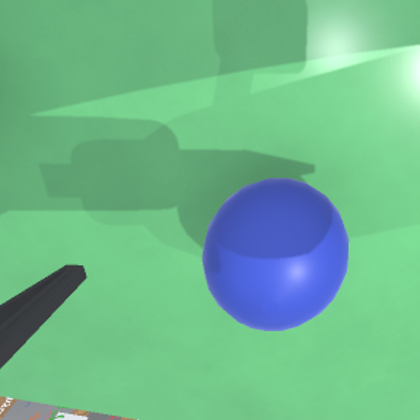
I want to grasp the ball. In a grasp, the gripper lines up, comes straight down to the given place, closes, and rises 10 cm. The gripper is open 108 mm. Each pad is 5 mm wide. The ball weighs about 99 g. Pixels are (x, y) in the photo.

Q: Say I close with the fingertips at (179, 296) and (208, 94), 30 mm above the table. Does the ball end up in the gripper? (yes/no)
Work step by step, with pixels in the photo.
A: Way in: clear.
Between the pads: nothing. They close 7 mm to the side of it.
Answer: no
